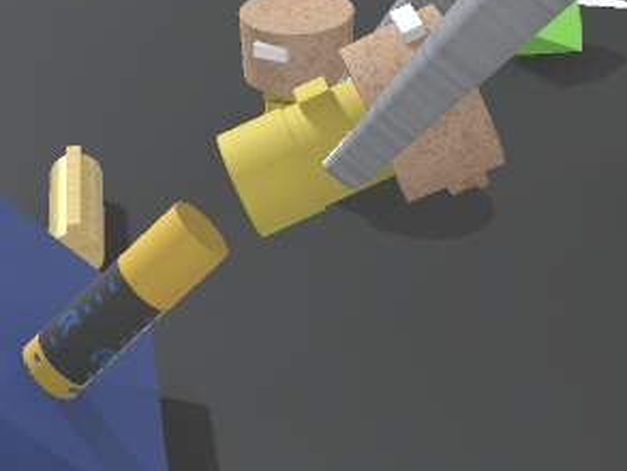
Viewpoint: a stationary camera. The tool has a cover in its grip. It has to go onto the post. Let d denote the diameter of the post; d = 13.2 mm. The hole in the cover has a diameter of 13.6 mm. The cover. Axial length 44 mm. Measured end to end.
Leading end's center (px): [239, 187]
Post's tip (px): [201, 229]
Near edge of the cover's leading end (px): [237, 193]
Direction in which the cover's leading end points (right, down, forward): [-0.91, 0.41, 0.08]
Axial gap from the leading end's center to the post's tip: 11.1 mm
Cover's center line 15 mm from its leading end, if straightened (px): [299, 130]
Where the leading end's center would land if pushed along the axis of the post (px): [196, 227]

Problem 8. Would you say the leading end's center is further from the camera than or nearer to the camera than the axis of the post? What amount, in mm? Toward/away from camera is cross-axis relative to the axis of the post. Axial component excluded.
1.9 mm nearer

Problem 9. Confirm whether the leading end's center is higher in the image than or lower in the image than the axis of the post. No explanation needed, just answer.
Higher

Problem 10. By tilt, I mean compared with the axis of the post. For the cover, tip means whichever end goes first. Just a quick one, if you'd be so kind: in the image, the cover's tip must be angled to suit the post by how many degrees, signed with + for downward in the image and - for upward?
+19°

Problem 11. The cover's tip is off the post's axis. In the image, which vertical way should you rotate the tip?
Down

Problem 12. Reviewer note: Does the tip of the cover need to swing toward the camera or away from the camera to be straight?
The tip needs to swing 12° away from the camera.

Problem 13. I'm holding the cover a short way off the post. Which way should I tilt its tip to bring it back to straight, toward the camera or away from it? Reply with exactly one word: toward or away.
away
